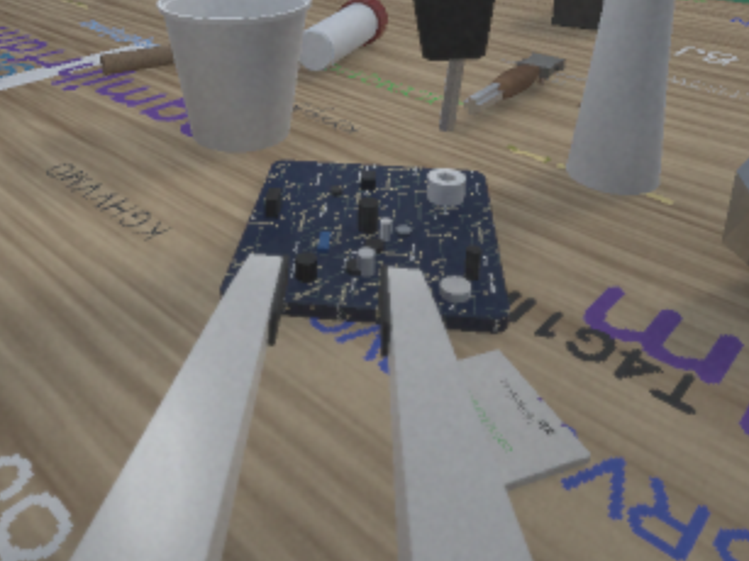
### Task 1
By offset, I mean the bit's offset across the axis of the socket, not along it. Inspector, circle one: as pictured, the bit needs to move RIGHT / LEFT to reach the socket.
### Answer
Right

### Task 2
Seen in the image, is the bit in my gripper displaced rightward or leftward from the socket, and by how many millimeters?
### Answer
Leftward, 1 mm

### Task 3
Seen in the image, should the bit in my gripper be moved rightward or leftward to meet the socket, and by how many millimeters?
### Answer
Rightward, 1 mm

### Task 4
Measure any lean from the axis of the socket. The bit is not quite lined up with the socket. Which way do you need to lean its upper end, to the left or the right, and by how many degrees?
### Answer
To the left, 4.5°

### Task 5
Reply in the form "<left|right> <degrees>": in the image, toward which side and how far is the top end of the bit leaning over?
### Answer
right 4.5

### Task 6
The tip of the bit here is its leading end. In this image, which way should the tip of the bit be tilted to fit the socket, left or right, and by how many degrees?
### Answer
Right, 4.5 degrees
